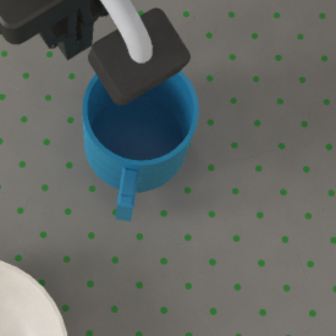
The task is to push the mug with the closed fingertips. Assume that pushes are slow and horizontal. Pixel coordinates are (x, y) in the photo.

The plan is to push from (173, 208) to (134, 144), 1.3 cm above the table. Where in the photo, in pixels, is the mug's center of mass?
(136, 136)

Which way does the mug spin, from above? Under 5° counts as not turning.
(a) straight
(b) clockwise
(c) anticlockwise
a
